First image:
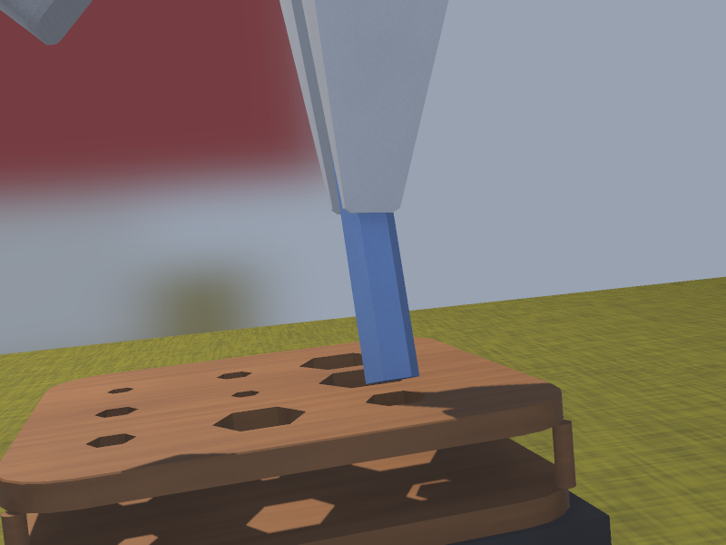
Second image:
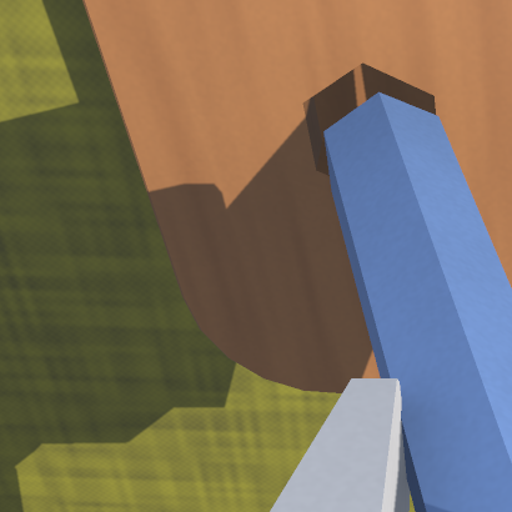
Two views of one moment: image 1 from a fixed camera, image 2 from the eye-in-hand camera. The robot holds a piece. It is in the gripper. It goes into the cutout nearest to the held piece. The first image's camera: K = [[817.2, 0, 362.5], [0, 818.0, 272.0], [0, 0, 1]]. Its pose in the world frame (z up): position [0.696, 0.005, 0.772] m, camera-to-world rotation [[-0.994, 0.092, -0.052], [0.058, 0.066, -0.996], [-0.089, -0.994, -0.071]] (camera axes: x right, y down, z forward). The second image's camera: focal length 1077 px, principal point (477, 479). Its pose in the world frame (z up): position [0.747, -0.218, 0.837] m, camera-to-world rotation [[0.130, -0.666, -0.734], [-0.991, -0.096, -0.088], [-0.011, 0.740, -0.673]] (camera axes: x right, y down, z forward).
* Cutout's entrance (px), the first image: (396, 398)
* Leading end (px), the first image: (392, 380)
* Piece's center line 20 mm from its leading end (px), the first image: (381, 308)
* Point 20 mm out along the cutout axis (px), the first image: (389, 325)
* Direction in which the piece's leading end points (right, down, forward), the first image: [0.15, 0.98, -0.16]
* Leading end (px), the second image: (384, 154)
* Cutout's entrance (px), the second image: (373, 134)
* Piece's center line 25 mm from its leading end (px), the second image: (427, 280)
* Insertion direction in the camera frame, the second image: [0.01, -0.74, 0.67]
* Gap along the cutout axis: 5 mm
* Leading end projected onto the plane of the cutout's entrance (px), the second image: (387, 133)
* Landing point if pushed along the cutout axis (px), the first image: (394, 396)
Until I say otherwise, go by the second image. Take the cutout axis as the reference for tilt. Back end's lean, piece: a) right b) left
a
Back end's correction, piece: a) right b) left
b
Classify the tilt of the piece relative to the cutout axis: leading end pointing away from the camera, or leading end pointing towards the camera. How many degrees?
4 deg away
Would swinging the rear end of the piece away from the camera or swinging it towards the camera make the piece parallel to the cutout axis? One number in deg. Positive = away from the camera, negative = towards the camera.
4
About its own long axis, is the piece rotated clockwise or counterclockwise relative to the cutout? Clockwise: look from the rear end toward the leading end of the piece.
Clockwise
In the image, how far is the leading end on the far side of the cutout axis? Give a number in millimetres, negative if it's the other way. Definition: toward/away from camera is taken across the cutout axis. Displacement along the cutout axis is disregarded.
0
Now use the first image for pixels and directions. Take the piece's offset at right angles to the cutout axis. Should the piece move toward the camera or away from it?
toward
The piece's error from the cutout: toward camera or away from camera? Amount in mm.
Away from camera, 2 mm.
